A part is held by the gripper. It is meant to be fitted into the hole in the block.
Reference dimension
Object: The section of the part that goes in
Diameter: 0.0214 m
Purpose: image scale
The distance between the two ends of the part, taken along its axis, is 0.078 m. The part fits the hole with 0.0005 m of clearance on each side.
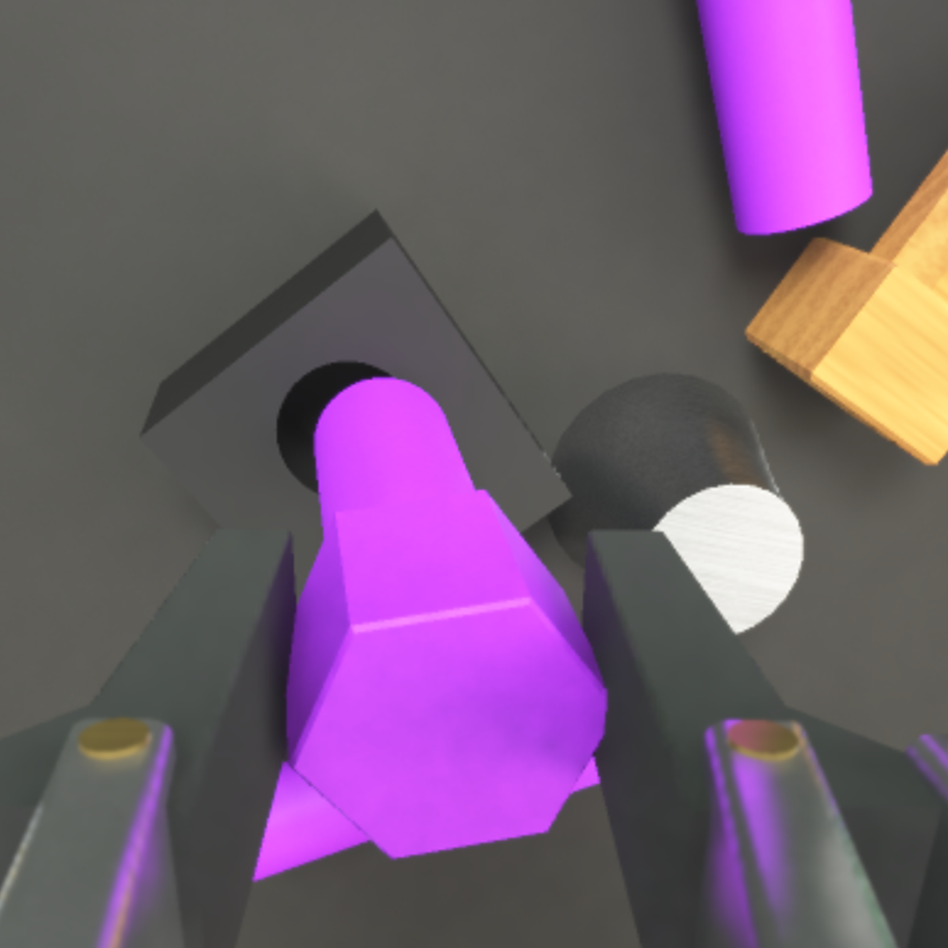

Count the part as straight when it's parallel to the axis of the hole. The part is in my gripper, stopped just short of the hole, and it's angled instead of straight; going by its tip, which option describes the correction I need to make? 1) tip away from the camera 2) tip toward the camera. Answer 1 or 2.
1

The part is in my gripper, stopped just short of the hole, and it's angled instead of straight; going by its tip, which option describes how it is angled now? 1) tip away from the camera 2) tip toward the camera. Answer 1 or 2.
2

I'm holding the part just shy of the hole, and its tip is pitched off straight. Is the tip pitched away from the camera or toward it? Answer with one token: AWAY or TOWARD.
TOWARD

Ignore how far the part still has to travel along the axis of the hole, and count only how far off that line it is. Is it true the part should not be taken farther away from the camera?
Yes

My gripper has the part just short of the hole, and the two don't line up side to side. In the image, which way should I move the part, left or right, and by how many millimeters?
Left, 5 mm

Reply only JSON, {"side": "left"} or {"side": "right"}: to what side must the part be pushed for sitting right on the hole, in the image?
{"side": "left"}
